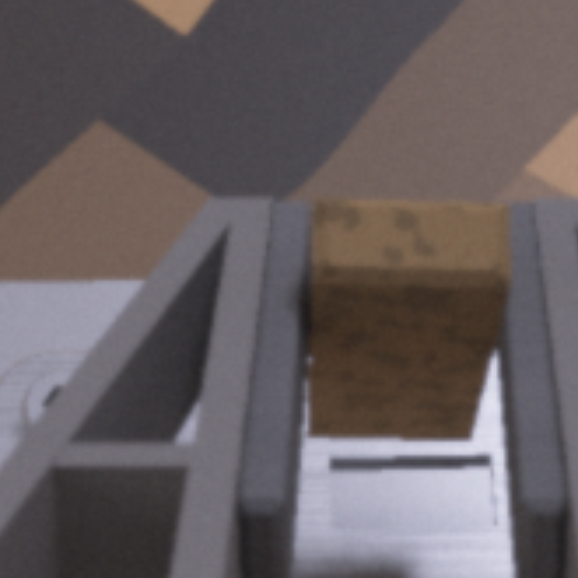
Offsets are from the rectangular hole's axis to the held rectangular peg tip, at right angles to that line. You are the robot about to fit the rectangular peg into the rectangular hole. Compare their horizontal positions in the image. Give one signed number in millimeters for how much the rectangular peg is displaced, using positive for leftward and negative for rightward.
+1.6 mm
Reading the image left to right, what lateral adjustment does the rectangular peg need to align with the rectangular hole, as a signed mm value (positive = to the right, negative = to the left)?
+1.6 mm
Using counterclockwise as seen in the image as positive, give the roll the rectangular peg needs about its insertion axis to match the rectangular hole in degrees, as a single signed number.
2
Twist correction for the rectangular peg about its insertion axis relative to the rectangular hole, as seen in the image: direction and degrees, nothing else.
counterclockwise 2°
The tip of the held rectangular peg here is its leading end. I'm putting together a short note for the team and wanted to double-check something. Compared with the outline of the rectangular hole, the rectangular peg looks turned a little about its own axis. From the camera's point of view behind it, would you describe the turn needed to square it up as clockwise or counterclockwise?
Counterclockwise
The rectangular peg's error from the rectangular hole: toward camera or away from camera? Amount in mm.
Away from camera, 0.9 mm.
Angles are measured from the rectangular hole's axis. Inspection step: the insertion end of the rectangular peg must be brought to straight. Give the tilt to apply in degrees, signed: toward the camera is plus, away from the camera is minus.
13°
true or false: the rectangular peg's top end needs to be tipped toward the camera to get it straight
false
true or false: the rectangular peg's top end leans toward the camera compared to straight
true
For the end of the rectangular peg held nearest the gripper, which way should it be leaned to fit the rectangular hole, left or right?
left
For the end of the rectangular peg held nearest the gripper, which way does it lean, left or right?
right
